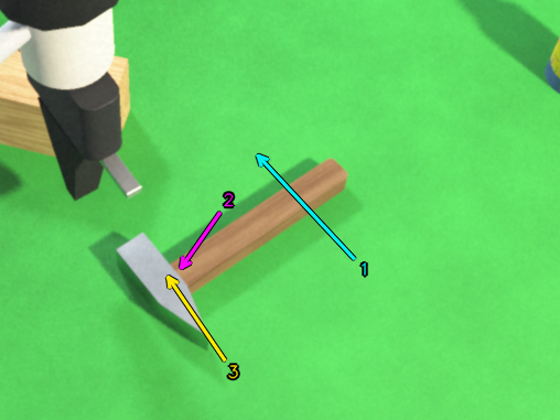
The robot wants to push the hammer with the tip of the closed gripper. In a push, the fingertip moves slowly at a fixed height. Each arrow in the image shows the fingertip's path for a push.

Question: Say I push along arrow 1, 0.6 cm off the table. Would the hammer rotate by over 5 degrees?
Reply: Yes
